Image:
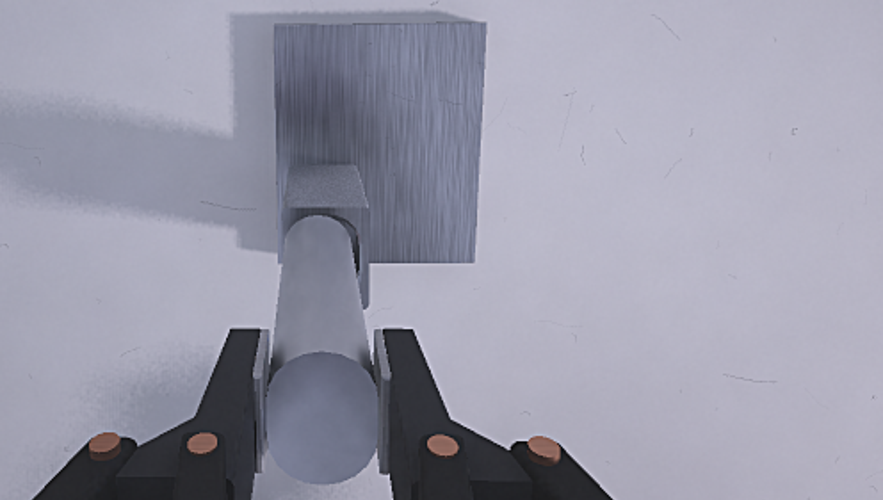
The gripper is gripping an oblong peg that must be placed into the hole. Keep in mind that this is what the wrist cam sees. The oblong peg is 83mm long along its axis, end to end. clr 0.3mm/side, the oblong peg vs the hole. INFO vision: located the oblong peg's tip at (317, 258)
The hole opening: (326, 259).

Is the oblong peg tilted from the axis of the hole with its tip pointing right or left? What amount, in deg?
0°
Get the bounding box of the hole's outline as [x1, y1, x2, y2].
[292, 217, 359, 300]
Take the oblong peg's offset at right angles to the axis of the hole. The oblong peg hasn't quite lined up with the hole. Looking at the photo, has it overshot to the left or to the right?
It has overshot to the left.
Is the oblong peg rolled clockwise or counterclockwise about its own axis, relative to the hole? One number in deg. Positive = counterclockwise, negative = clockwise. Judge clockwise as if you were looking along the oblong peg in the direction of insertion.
0
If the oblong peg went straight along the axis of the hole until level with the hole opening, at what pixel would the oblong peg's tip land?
(317, 250)
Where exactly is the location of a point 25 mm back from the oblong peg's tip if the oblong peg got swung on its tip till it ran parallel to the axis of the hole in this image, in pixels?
(318, 291)
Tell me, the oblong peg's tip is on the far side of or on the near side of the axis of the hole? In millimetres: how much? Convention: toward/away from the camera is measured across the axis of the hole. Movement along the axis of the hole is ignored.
3 mm to the near side
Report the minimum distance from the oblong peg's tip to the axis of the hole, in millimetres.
4
